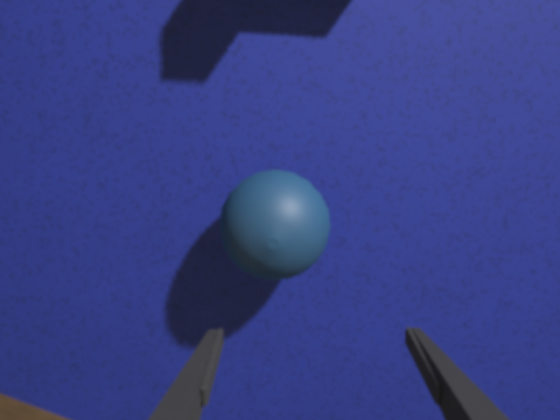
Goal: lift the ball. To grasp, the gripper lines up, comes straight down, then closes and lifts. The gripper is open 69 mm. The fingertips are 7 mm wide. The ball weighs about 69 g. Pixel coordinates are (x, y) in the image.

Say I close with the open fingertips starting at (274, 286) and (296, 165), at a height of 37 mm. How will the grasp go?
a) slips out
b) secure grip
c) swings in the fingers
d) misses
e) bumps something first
b
